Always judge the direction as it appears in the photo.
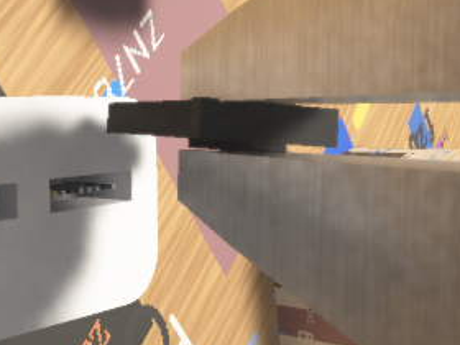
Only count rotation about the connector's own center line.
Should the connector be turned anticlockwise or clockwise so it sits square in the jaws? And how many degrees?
anticlockwise, 3°
